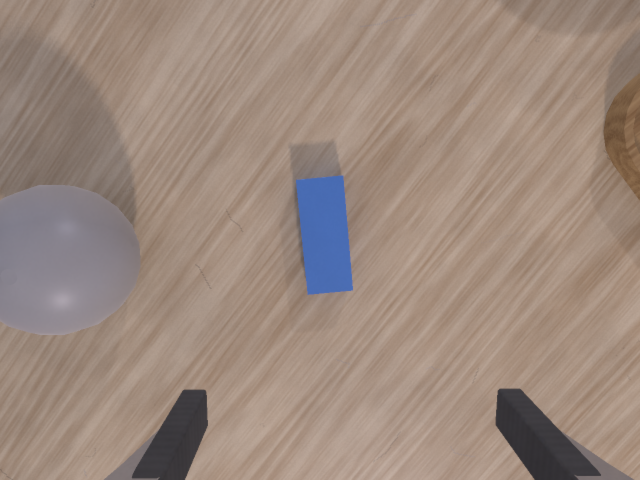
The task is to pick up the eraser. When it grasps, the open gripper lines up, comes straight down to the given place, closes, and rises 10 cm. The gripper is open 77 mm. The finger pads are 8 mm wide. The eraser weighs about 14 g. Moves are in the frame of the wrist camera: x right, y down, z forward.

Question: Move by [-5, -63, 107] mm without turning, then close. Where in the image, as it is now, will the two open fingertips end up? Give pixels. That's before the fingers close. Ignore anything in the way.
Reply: [251, 205] and [401, 205]

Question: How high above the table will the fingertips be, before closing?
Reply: 7 mm

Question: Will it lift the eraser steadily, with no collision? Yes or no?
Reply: Yes

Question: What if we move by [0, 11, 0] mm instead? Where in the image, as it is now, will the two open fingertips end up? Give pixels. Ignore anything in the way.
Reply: [207, 448] and [495, 446]

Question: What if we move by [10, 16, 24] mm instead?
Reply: [258, 430] and [497, 429]
